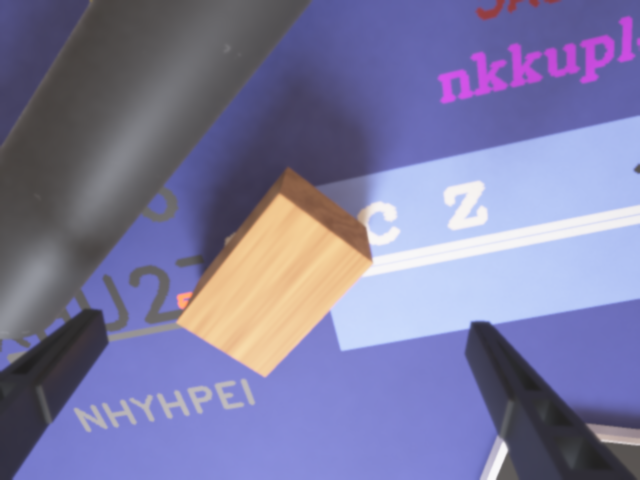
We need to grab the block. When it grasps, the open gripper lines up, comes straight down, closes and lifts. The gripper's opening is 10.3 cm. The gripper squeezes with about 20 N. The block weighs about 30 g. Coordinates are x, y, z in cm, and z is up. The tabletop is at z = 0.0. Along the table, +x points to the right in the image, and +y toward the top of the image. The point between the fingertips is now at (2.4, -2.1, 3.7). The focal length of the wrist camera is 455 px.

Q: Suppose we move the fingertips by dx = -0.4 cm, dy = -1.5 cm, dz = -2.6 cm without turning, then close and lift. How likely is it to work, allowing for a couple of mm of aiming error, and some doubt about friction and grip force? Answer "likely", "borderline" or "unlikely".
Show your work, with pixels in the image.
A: Open fingertips: (137, 318) and (429, 327)
Their height above the table: 1.1 cm
Way in: clear.
The fingers overlap it by 1.6 cm from their tips.
They meet a corner or a slope.
That's too steep for friction to hold.
Answer: unlikely

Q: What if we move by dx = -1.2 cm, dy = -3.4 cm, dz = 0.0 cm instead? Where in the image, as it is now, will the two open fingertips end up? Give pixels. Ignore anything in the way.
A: (89, 415) and (413, 425)
